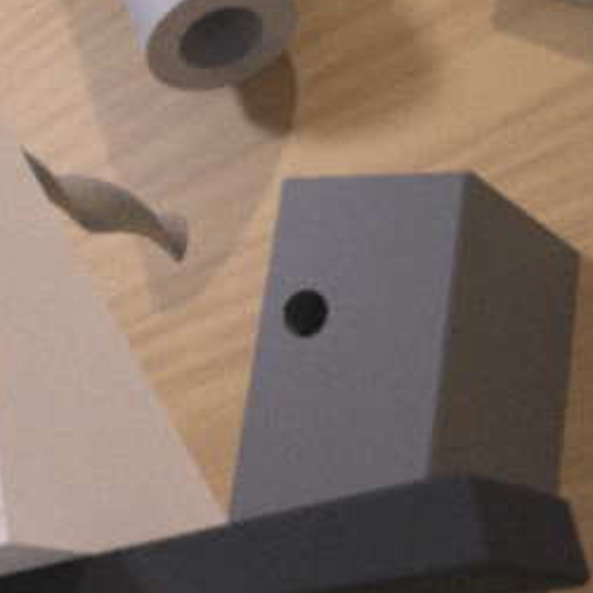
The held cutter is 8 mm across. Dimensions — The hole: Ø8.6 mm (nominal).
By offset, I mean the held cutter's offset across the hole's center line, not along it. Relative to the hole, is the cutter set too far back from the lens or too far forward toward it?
Too far back from the lens, 2 mm.

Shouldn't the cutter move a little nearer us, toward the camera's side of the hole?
Yes

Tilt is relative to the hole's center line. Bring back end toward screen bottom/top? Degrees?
Toward screen top, 3°

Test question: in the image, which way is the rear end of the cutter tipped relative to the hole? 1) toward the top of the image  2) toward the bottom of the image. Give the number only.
2

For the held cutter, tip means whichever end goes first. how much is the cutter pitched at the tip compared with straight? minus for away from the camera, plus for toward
+4°

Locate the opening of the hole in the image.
(305, 313)

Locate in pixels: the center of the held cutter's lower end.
(179, 238)

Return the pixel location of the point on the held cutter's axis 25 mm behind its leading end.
(58, 191)

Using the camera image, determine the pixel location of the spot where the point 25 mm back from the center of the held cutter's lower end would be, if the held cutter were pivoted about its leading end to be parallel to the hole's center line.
(70, 186)

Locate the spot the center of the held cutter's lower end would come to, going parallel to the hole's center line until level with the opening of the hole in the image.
(302, 296)

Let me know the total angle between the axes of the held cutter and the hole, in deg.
5°
